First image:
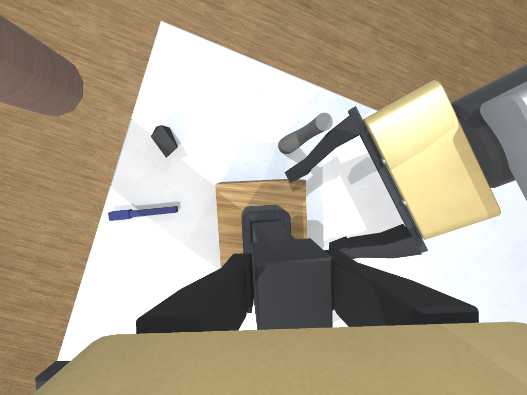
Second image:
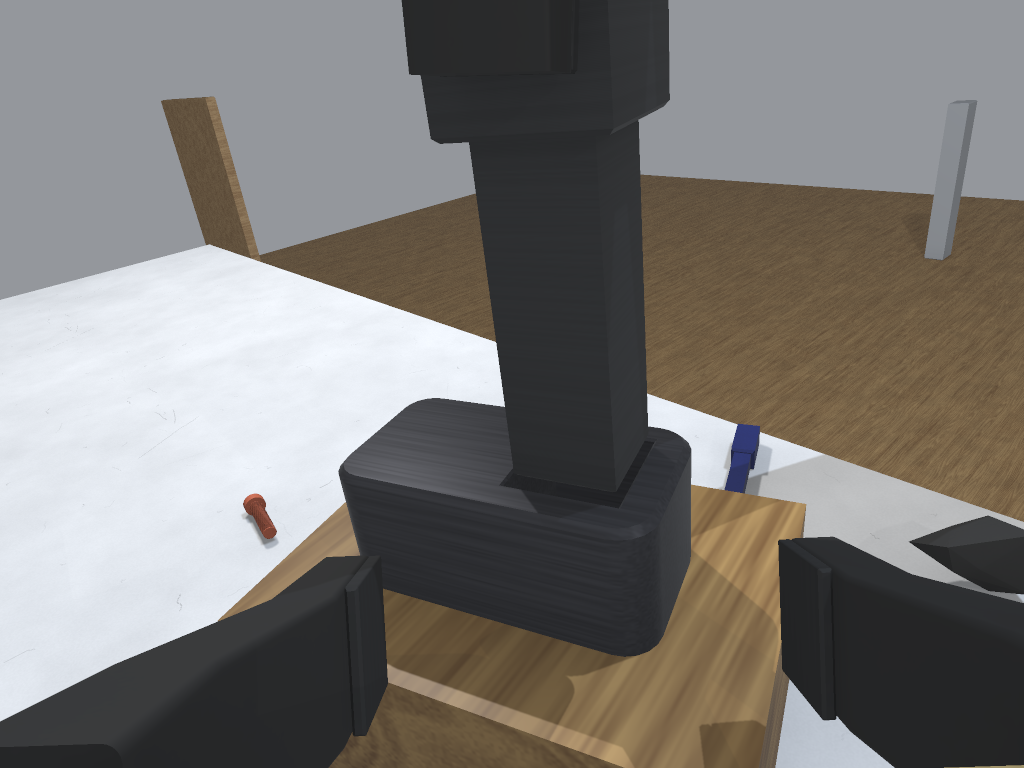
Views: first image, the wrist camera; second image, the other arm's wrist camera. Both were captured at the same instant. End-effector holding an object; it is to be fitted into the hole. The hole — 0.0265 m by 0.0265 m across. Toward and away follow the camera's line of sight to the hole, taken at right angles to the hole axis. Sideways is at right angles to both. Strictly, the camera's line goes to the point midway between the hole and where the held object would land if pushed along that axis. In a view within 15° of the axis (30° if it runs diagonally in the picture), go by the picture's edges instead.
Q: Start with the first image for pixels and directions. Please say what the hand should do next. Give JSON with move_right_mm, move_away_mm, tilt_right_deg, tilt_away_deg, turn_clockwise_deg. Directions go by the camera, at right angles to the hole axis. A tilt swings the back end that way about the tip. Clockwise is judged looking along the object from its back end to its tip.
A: {"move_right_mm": -0.3, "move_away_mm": 0.7, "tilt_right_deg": 0, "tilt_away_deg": 0, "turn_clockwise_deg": 0}
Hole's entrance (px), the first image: [266, 235]
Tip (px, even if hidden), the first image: [266, 235]
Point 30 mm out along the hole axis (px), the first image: [270, 246]
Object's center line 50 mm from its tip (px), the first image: [275, 255]
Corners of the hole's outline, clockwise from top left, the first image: [250, 221], [281, 219], [282, 249], [251, 251]
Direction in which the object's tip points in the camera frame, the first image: [-0.11, -0.10, 0.99]
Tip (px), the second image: [583, 457]
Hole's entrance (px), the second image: [580, 461]
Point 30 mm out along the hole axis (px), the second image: [570, 339]
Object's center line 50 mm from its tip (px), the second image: [565, 239]
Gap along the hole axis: 1.2 mm
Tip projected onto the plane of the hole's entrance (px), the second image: [583, 462]
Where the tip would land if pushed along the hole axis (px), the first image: [266, 234]
